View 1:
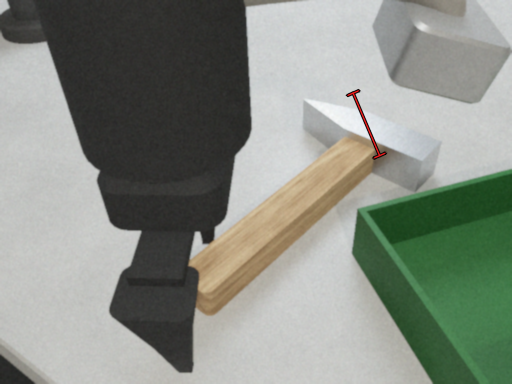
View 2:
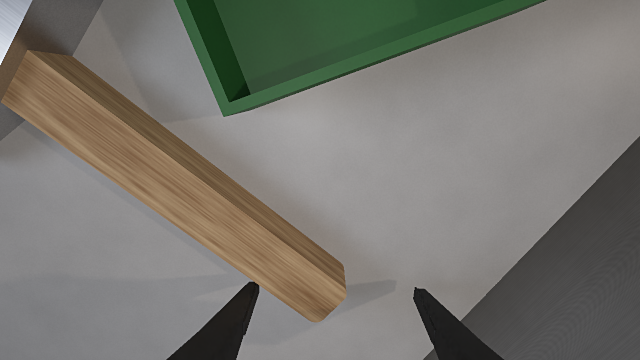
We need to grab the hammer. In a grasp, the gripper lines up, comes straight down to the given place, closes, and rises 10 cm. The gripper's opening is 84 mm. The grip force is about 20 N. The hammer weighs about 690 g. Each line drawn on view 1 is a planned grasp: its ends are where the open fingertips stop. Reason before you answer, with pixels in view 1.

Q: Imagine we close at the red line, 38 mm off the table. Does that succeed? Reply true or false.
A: Open fingertips: [353, 93] and [379, 155]
Way in: clear.
Between the pads: nothing. They close 8 mm short of it.
Answer: false
